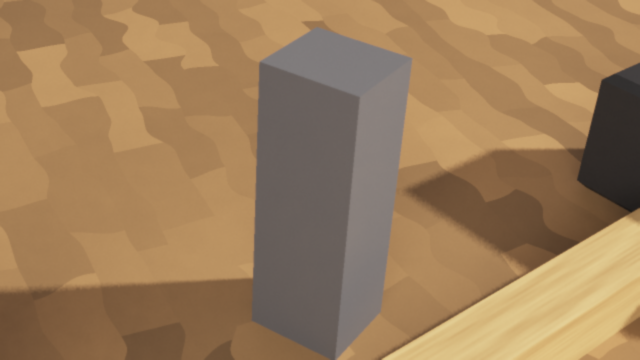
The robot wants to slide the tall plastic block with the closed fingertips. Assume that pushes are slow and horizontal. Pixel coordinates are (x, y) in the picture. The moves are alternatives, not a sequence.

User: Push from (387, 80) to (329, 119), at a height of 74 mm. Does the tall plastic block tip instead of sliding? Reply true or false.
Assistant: true

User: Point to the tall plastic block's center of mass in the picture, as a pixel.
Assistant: (326, 199)

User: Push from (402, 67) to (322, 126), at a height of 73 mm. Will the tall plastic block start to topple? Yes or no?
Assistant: Yes
